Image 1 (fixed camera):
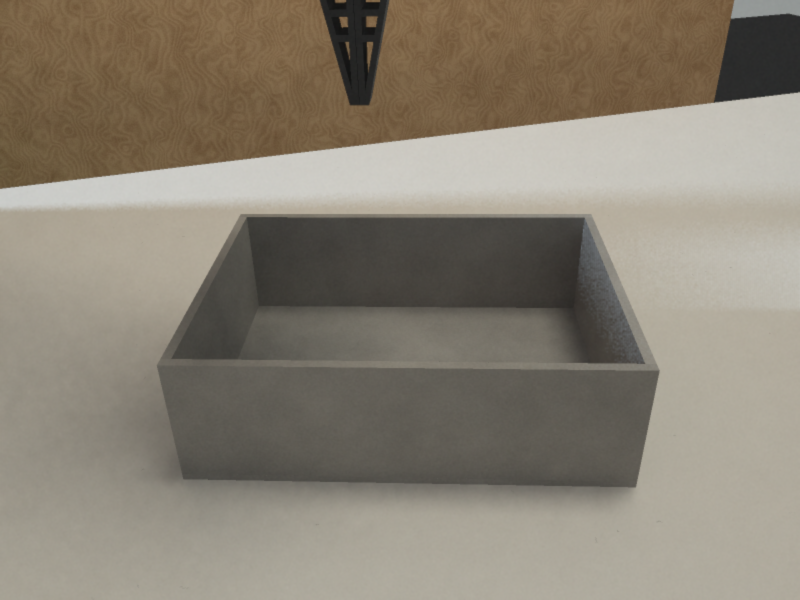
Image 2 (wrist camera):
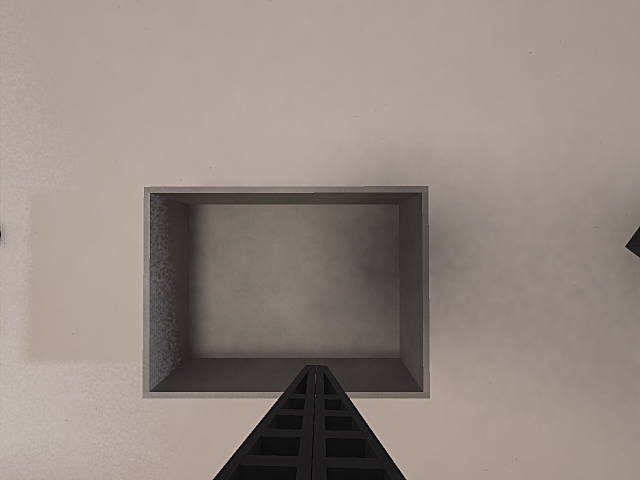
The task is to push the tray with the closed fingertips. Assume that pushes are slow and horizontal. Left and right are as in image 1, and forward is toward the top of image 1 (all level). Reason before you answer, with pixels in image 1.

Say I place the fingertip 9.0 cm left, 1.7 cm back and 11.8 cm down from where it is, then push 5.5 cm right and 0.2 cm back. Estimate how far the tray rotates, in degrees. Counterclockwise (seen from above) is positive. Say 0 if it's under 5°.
Center of mass: (410, 346)
Path: (179, 364) to (293, 365)
The line of the push goes through the center of mass.
That leaves almost no lever to turn it.
Answer: 0
